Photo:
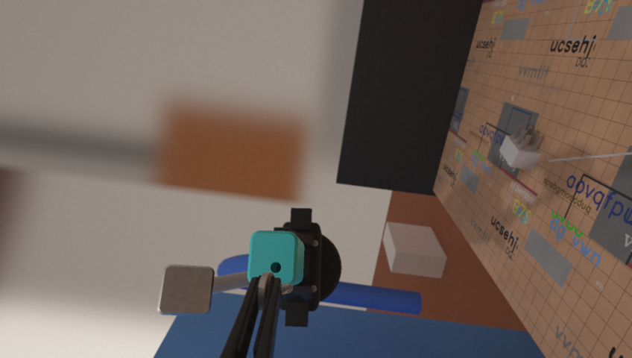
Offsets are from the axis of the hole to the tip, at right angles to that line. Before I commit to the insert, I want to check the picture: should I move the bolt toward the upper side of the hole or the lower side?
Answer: Move it toward the upper side in the picture.
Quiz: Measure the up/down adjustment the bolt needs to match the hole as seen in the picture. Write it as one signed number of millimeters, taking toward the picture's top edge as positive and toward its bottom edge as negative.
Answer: +8.3 mm
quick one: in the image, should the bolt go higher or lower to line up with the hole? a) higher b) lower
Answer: a
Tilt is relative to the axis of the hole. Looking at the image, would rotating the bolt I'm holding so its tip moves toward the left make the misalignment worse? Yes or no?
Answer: No
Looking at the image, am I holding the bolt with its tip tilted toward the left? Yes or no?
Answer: No
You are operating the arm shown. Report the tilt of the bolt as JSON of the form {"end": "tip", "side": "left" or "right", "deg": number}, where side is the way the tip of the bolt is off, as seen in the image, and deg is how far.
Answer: {"end": "tip", "side": "right", "deg": 8}
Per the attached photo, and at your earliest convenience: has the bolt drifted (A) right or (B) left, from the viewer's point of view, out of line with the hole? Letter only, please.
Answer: A
